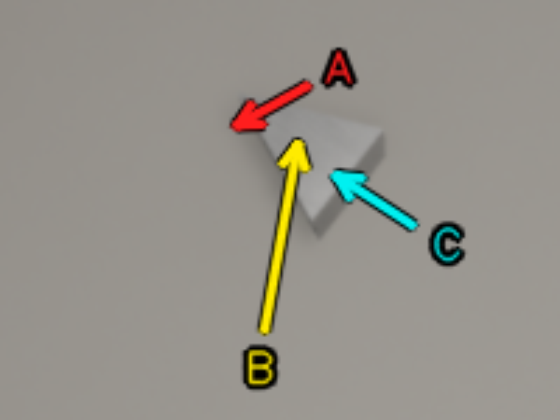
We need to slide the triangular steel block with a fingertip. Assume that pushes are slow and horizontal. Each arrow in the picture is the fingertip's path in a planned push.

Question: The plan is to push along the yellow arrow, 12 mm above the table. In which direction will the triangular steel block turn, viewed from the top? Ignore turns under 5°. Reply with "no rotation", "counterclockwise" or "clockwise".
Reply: clockwise

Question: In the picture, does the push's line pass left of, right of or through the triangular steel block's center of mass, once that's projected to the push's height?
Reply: Left of it

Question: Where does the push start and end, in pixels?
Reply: From (264, 330) to (297, 143)
